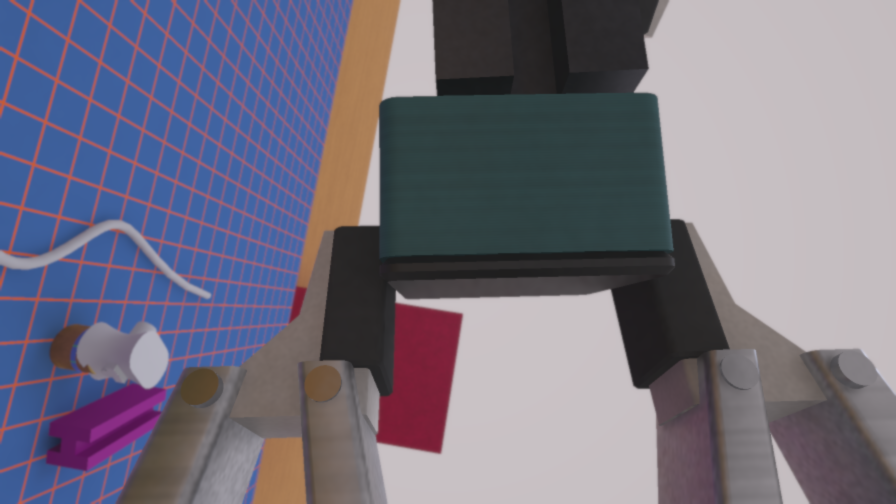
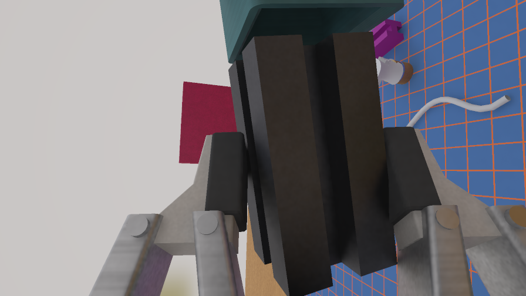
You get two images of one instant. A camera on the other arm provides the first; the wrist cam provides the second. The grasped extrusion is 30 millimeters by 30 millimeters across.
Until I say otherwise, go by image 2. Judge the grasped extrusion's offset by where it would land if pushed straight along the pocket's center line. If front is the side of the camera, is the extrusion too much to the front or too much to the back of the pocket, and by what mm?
Too much to the front, 2.1 mm.
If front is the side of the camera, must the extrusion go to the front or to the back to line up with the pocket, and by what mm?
To the back, 2.1 mm.
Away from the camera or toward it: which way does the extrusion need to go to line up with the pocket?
away
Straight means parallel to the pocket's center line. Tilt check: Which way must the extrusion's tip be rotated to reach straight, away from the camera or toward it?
The tip must be rotated 4° away from the camera.
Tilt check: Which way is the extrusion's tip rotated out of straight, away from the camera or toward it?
The tip is rotated 4° toward the camera.
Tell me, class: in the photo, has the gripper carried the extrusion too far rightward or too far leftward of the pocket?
It has carried it too far leftward.
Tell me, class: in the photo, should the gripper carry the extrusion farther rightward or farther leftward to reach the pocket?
It should carry it farther rightward.
